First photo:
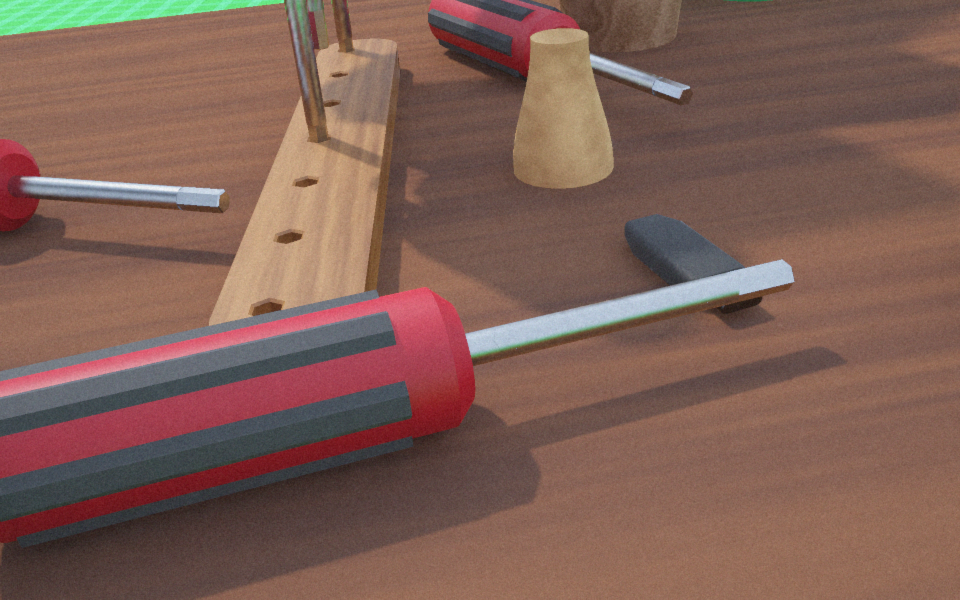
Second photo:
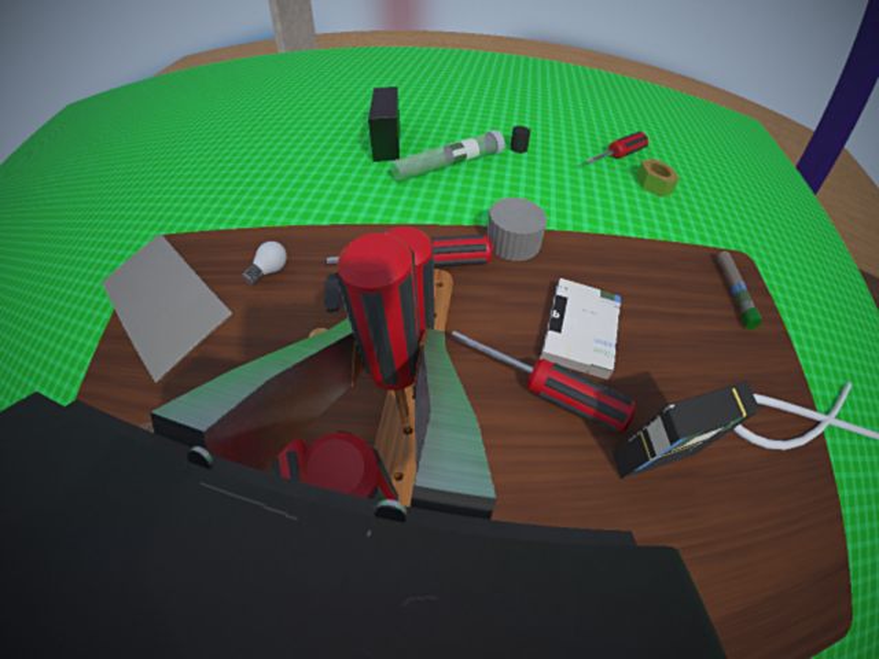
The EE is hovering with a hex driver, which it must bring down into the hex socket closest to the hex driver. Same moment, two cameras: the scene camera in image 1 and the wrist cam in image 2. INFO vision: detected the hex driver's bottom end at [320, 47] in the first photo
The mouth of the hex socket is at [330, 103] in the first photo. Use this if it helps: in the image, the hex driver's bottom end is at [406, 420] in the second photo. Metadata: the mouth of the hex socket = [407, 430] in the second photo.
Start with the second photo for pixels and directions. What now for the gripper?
It's lined up and straight, so guide it straight in.
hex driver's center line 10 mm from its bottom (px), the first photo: [314, 9]
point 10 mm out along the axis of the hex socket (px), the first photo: [324, 67]
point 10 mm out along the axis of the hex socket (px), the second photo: [406, 423]
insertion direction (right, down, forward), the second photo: [0.00, 0.56, 0.83]
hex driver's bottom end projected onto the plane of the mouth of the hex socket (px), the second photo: [408, 430]
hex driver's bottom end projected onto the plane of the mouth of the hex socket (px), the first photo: [330, 103]

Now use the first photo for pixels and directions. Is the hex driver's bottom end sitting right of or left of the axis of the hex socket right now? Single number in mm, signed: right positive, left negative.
0.0
